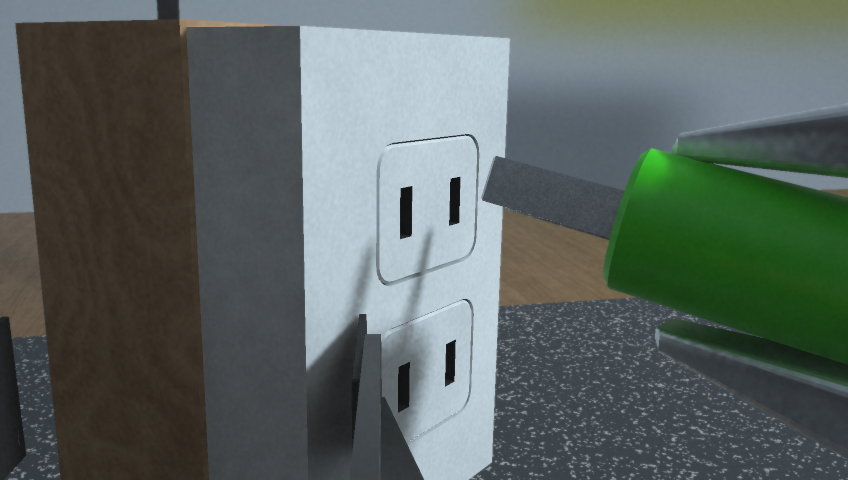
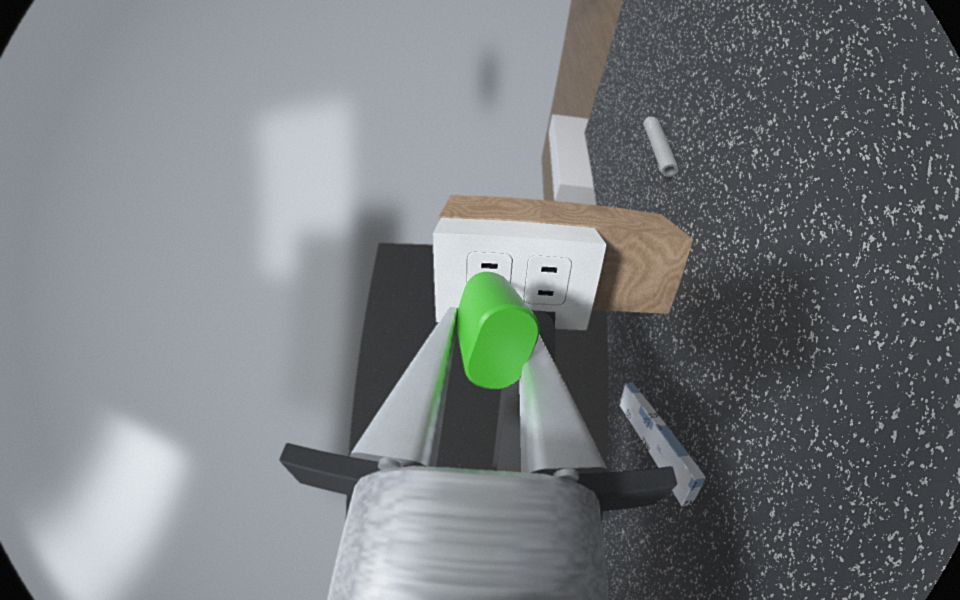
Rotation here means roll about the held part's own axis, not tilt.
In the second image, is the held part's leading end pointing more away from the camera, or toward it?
Away

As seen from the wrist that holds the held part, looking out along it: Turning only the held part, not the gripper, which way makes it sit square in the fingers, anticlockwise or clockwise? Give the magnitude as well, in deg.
Anticlockwise, 16 degrees

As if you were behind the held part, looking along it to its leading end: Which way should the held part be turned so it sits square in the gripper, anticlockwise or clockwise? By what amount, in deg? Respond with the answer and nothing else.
Anticlockwise, 16 degrees
